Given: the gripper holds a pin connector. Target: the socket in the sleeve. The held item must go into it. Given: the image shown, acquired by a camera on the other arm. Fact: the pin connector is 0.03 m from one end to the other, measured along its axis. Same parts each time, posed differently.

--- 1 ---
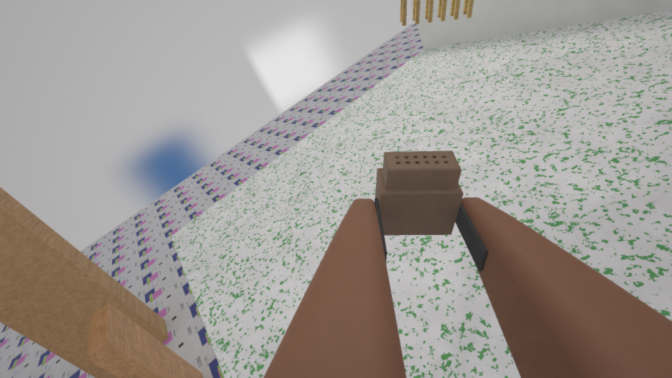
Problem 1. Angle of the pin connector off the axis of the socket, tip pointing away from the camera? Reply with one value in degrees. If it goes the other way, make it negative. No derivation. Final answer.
+4
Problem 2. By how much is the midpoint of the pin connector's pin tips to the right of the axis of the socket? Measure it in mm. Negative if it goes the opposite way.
-2.0
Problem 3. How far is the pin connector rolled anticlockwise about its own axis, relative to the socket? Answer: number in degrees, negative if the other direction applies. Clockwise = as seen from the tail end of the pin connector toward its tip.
0
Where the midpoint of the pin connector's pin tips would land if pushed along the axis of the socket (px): (413, 158)

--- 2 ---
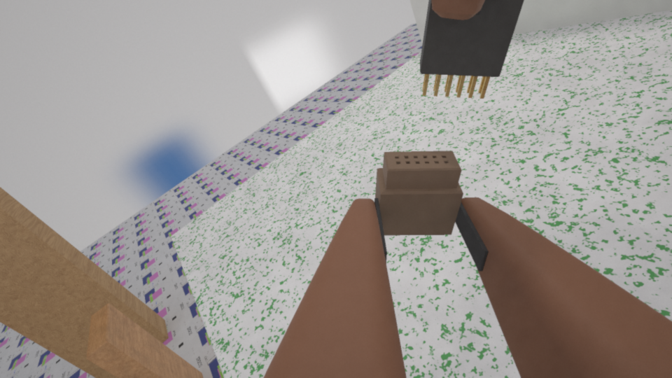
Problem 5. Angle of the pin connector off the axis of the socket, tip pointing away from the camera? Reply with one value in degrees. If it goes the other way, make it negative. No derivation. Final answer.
+3
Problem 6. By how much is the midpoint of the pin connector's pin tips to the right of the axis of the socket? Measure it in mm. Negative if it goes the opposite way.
+4.3
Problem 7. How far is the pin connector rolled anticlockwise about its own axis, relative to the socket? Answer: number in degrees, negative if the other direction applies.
-9
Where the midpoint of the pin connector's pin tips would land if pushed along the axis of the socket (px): (438, 159)

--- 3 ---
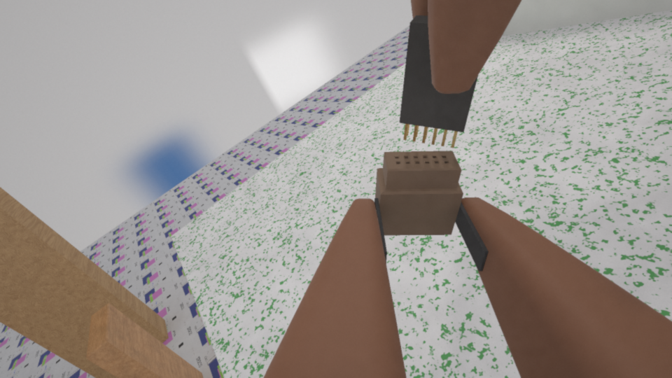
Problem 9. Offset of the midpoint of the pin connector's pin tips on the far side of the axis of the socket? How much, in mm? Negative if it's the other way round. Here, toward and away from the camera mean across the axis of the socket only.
+5.3
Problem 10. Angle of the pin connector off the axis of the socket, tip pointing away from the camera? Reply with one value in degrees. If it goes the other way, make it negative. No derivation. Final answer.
0
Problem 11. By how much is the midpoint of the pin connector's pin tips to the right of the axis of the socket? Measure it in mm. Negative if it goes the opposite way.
+1.1
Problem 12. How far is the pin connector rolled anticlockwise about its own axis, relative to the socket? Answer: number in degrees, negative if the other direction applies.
-20
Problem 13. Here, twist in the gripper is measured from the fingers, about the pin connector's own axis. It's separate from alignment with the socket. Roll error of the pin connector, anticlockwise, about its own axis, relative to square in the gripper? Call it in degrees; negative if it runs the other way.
-20
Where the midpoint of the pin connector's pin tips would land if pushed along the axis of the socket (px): (427, 149)

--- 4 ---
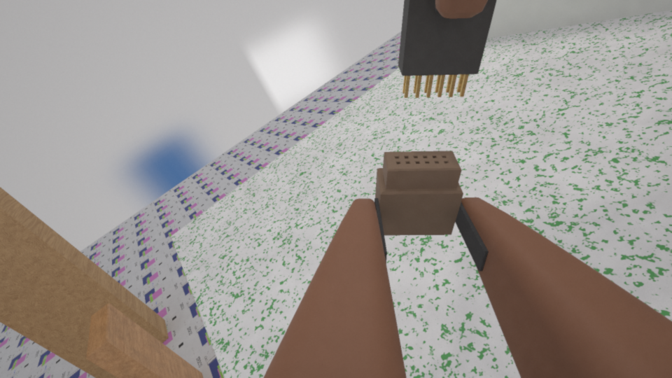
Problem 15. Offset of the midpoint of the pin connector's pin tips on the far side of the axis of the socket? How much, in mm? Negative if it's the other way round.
0.0
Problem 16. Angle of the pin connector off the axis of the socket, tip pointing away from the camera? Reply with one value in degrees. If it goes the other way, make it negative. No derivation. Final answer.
0
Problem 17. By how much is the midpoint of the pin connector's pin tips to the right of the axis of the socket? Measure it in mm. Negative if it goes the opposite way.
0.0
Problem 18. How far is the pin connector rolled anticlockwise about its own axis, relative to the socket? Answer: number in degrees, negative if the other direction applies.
0
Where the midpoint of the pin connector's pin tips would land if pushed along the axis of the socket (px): (421, 159)

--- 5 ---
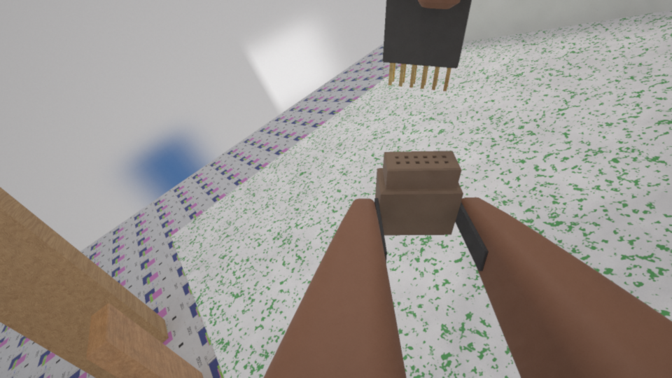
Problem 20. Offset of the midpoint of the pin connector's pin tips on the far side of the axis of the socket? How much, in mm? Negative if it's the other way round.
+1.5
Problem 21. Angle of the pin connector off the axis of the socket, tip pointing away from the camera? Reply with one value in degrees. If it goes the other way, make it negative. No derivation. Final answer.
-2
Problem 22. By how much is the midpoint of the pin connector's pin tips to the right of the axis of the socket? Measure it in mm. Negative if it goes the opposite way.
-3.6
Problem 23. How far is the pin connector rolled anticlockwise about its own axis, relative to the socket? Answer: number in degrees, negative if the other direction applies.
-20
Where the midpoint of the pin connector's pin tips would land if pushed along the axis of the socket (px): (408, 154)

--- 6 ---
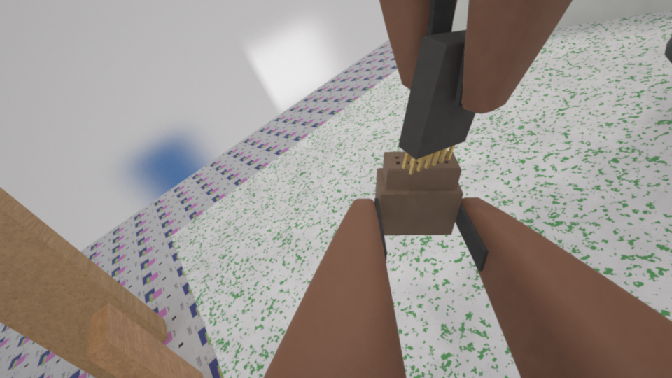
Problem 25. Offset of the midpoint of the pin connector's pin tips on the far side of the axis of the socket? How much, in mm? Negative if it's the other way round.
-5.3
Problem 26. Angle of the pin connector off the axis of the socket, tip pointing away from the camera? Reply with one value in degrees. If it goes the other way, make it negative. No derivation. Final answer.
0
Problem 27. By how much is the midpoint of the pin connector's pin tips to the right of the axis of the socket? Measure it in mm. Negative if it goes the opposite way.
+1.4
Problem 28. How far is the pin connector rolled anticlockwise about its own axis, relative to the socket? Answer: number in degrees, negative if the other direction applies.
+33
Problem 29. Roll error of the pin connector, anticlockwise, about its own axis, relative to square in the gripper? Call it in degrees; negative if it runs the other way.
-5
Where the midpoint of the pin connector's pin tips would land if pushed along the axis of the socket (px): (425, 171)

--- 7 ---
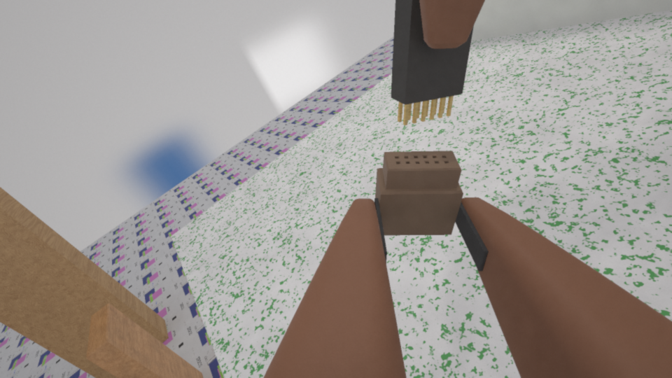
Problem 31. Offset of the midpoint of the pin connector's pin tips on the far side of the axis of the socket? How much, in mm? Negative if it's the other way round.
+1.3
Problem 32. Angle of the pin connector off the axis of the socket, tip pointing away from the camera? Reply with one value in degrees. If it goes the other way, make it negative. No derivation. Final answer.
-7
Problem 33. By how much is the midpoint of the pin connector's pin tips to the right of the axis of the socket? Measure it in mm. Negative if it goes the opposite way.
-1.0
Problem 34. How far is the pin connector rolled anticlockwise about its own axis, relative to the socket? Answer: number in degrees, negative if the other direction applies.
+24
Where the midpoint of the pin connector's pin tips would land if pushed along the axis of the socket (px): (418, 156)

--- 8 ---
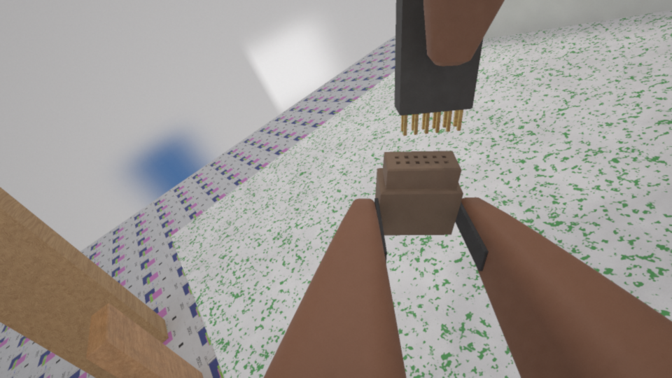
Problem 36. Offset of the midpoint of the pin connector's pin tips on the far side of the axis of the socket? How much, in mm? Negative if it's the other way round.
-3.3
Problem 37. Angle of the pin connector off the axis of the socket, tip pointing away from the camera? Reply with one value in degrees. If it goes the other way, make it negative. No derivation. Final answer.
-5
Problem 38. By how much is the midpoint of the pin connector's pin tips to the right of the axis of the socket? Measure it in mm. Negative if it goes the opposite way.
+0.9
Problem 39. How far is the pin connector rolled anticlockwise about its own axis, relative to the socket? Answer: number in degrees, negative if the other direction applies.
+3
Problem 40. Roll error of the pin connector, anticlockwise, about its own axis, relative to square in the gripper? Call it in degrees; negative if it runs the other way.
0
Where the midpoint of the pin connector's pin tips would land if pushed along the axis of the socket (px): (423, 166)
